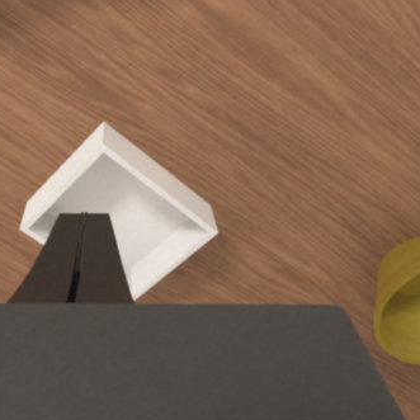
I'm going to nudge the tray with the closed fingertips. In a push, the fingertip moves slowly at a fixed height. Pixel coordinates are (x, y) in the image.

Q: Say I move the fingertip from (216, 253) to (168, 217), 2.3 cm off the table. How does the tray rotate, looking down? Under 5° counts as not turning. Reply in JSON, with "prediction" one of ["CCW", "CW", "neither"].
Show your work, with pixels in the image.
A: In the image, it goes mostly left.
The center of mass is at (118, 212). Projected to the push's height, it's at (118, 222).
The push's line passes above the center of mass.
Pushing left, above the center of mass, turns it counterclockwise.
Answer: {"prediction": "CCW"}
